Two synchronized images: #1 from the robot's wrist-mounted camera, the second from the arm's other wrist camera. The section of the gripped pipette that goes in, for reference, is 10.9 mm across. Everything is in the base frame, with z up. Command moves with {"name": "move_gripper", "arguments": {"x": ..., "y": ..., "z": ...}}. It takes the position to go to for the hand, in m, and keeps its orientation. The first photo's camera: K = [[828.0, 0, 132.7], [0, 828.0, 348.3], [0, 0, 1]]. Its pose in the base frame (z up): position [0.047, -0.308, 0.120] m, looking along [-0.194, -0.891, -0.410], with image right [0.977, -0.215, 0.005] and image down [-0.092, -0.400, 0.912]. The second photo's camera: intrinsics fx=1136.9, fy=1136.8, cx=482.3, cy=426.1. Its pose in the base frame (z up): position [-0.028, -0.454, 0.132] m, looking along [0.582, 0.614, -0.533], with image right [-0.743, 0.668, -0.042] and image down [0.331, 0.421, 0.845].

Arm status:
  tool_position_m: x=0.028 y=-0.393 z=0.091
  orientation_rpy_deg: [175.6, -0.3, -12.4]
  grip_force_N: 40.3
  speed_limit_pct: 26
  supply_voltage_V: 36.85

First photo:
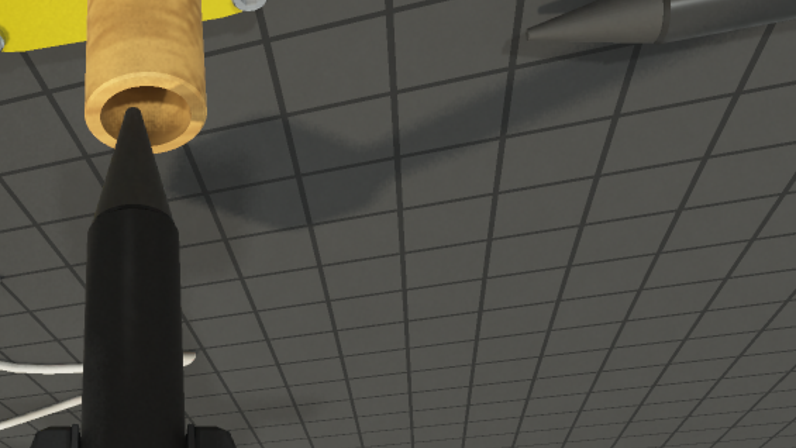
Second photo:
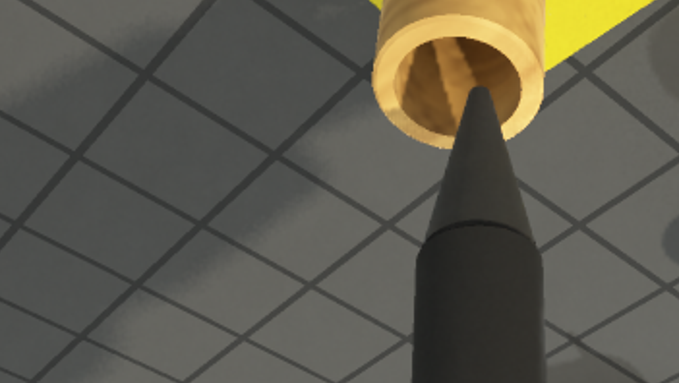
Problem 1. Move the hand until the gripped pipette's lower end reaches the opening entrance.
{"name": "move_gripper", "arguments": {"x": 0.029, "y": -0.395, "z": 0.091}}
